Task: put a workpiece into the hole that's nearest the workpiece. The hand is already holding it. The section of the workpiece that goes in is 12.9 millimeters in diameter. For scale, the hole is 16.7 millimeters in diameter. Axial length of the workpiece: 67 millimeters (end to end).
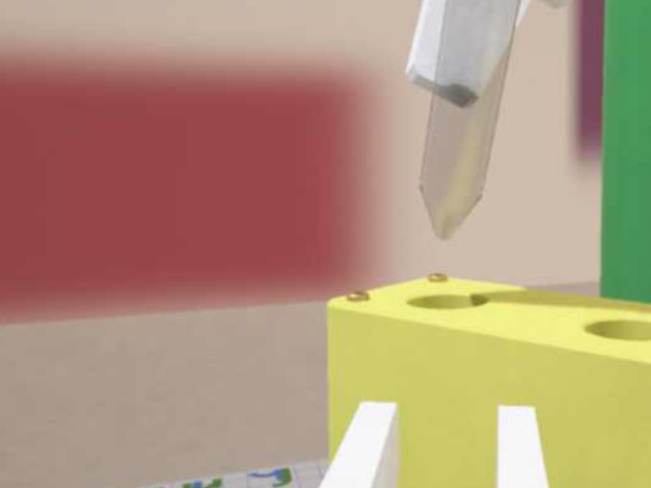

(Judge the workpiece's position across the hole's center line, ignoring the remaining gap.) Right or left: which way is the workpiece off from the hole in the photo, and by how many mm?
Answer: Left, 0.8 mm
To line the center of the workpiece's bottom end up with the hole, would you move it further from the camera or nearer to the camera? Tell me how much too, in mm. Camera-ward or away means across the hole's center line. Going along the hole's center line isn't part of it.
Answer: 1.9 mm nearer
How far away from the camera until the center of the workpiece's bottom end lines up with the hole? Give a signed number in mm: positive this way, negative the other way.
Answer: -1.9
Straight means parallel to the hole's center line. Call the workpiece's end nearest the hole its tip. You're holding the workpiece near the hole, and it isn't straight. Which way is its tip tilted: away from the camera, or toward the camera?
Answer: away
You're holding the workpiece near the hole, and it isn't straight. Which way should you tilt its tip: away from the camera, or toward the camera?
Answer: toward
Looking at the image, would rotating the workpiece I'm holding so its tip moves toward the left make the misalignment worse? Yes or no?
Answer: Yes
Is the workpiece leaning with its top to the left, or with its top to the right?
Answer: Top to the right
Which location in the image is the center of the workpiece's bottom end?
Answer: (443, 236)
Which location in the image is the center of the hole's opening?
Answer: (446, 300)
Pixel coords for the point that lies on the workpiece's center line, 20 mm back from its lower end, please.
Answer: (457, 151)
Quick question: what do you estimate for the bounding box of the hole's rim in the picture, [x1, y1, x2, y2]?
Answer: [406, 292, 486, 309]
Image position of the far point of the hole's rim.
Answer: (446, 292)
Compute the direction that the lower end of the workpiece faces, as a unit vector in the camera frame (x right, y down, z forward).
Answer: [-0.17, 0.85, 0.49]
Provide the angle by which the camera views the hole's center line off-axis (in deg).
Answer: 78
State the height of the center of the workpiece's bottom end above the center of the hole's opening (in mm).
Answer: 13.2
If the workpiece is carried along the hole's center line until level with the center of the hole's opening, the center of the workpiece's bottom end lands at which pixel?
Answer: (443, 298)
